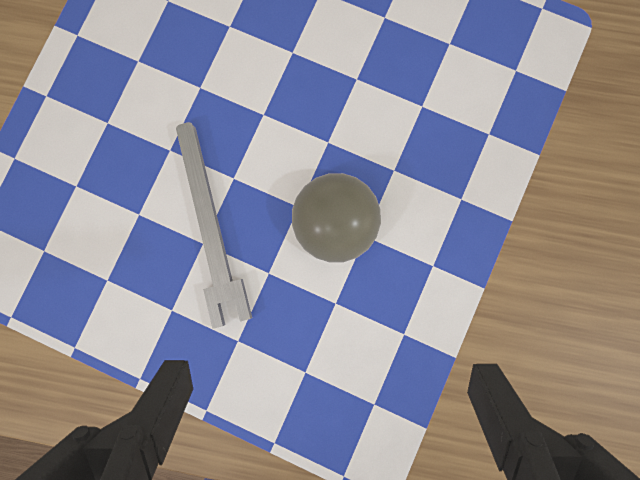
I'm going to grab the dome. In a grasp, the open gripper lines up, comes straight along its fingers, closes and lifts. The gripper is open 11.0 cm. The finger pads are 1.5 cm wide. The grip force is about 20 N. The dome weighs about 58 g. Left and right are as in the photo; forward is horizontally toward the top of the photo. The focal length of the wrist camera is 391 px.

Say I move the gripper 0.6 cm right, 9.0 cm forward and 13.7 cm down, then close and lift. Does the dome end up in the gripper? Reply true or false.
true

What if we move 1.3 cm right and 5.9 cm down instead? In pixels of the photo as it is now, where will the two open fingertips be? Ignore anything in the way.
(252, 346) and (455, 348)

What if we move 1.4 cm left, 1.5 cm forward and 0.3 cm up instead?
(155, 337) and (435, 340)

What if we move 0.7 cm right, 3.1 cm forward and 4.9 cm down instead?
(239, 290) and (448, 292)

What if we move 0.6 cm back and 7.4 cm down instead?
(235, 352) and (424, 354)
